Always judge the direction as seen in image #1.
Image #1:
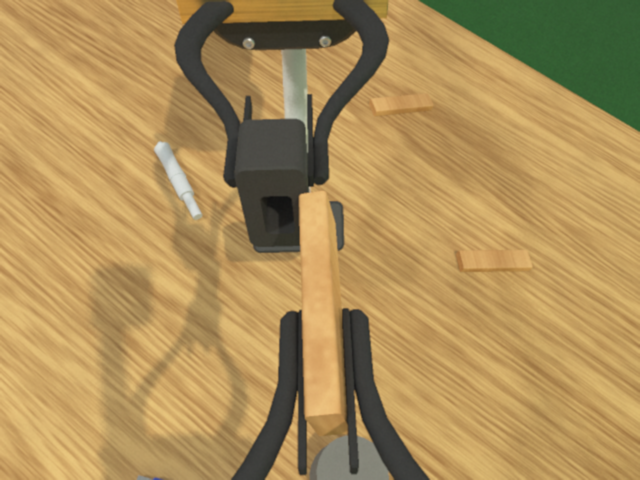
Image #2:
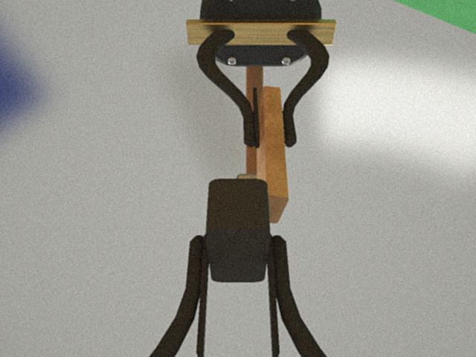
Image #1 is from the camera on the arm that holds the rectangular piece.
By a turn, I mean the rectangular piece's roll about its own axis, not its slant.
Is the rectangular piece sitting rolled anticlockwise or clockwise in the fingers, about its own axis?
anticlockwise
